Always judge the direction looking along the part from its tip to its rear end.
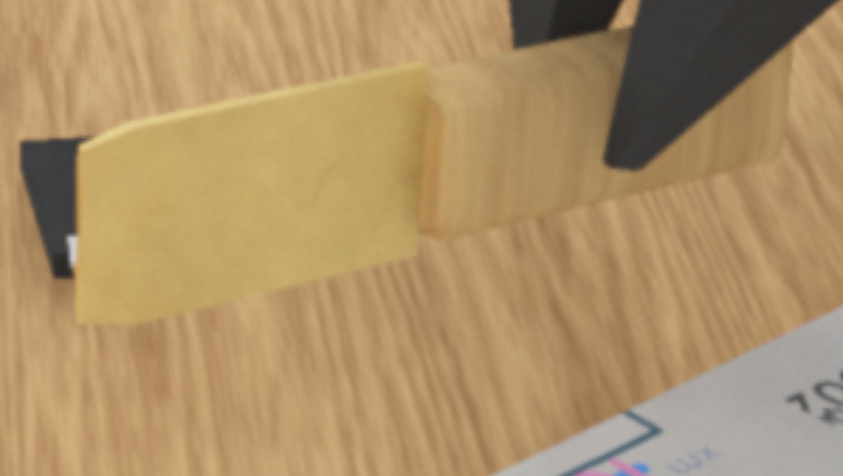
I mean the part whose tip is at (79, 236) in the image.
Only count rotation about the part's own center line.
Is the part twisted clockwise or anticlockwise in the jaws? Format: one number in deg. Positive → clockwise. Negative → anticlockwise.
-6
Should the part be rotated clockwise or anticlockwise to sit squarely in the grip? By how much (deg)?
clockwise, 6°
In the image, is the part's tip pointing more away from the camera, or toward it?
toward
